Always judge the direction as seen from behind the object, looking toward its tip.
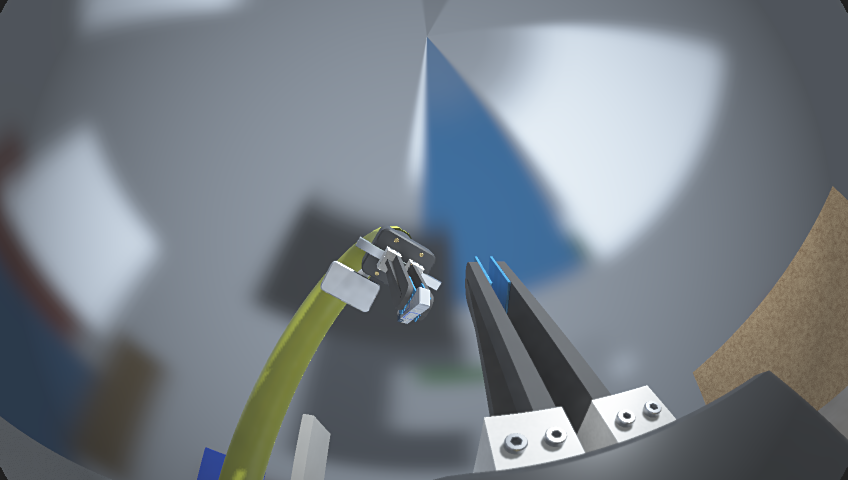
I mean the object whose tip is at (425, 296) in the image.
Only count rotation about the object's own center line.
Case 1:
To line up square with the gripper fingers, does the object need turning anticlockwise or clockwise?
Anticlockwise
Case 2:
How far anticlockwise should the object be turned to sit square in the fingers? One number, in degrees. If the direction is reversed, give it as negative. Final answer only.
+13
